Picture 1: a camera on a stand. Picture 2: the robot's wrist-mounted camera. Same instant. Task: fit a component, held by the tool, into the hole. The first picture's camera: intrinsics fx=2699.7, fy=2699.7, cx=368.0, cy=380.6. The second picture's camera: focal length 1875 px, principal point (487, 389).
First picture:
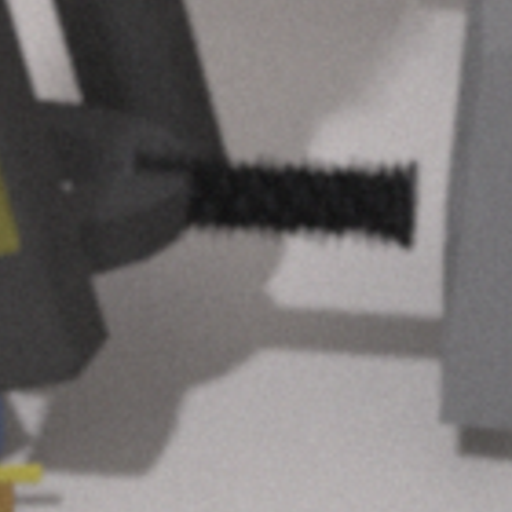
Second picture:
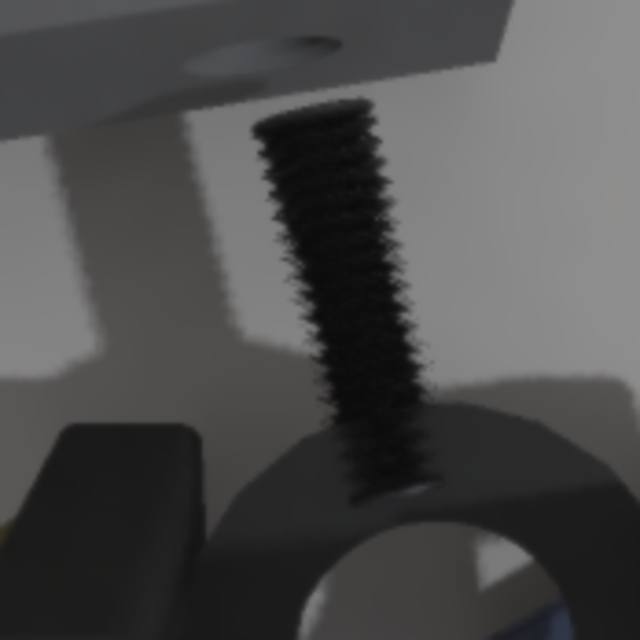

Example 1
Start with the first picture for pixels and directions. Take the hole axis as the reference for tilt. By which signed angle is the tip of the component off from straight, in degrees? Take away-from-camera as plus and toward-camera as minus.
+2°
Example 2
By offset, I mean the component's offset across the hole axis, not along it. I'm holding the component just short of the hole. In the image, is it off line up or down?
down
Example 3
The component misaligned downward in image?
Yes
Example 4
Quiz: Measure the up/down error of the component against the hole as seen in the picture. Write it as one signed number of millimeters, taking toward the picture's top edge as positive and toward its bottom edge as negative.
-2 mm
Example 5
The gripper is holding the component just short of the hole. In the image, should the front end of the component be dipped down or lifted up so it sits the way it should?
down
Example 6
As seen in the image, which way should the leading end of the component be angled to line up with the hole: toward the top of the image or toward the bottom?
bottom
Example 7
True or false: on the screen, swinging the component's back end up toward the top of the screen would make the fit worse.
False
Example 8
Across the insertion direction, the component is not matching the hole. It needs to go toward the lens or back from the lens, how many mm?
Back from the lens, 2 mm.
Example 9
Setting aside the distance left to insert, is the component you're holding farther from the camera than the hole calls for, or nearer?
Nearer
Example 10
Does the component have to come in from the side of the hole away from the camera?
No
